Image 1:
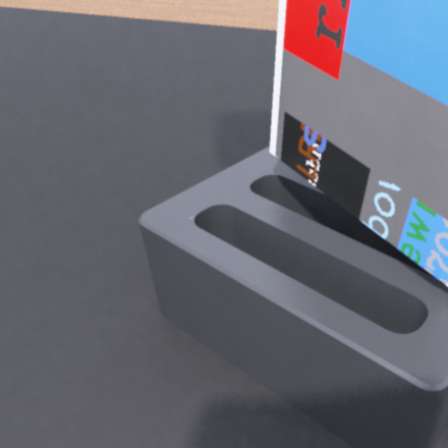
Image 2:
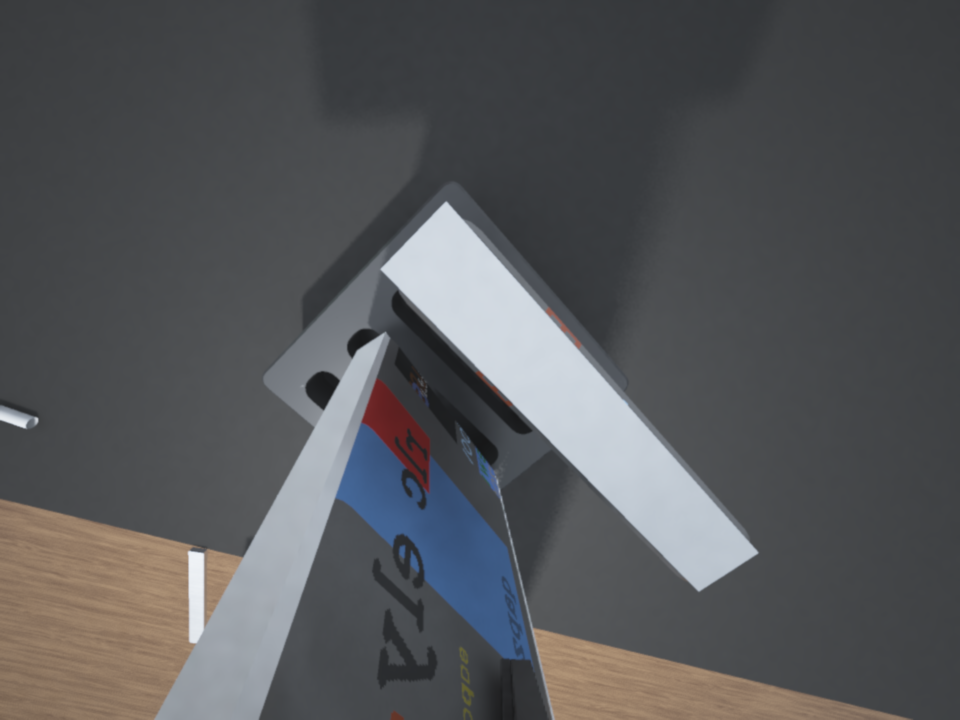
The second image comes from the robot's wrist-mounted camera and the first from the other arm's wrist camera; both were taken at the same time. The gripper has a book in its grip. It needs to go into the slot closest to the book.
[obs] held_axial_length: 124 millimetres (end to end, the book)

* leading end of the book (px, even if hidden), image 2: (433, 420)

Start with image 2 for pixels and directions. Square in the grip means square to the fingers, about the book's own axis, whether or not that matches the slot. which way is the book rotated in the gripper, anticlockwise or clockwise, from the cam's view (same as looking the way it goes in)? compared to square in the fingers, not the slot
anticlockwise

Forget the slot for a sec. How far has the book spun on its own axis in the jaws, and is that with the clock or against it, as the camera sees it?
31 degrees against the clock
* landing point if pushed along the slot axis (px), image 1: (362, 226)
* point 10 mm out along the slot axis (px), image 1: (351, 196)

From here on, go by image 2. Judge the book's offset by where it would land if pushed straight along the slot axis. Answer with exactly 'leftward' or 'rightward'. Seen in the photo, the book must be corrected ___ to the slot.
leftward
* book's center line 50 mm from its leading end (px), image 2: (433, 501)
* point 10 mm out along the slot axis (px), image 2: (423, 413)
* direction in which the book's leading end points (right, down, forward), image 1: [-0.14, 0.74, 0.66]
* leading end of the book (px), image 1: (365, 206)

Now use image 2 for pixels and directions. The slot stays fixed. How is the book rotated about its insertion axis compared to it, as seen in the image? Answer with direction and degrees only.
clockwise 11 degrees
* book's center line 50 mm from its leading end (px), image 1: (400, 56)
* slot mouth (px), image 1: (349, 220)
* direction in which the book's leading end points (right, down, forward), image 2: [-0.09, -0.37, 0.93]
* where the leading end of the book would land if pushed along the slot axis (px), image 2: (435, 412)
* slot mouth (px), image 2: (426, 403)

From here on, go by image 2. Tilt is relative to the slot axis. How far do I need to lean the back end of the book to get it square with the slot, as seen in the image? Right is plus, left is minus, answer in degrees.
-5°

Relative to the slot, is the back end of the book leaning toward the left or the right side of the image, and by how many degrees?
Toward the right side, 5 degrees

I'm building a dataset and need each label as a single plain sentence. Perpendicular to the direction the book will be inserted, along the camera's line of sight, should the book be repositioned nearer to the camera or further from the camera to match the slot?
It should be repositioned nearer to the camera.

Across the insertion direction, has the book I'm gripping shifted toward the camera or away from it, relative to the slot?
It has shifted away from the camera.

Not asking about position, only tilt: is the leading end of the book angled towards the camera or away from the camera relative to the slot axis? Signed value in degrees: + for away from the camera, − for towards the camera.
-3

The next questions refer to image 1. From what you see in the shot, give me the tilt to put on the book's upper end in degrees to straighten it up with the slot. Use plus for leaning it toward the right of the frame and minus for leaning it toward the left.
-6°

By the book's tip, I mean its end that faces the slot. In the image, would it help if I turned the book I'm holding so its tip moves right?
Yes
